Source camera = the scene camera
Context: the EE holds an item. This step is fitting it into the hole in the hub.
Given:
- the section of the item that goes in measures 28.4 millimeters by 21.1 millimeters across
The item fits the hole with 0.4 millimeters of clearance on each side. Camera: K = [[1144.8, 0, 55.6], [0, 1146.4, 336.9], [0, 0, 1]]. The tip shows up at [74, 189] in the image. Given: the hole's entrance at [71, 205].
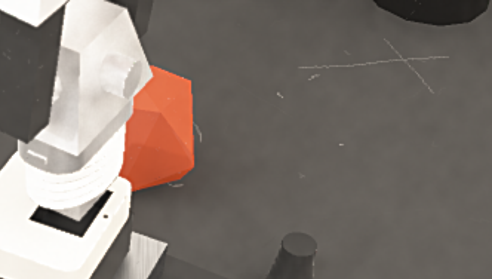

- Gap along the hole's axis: 6.9 mm

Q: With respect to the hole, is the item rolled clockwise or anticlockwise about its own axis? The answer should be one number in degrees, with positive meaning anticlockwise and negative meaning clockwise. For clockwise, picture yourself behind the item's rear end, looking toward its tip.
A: -7
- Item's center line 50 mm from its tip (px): [78, 77]
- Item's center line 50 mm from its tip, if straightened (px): [82, 74]
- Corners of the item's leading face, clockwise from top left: [70, 159], [116, 178], [78, 221], [31, 200]
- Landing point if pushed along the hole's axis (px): [73, 203]
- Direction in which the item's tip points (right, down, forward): [-0.01, 0.65, 0.76]
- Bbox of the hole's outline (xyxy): [27, 174, 113, 238]

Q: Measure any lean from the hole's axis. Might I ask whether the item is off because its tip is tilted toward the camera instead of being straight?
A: No

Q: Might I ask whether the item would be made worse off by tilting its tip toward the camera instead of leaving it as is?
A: No
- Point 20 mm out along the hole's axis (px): [74, 163]
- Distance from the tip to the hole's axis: 1.2 mm
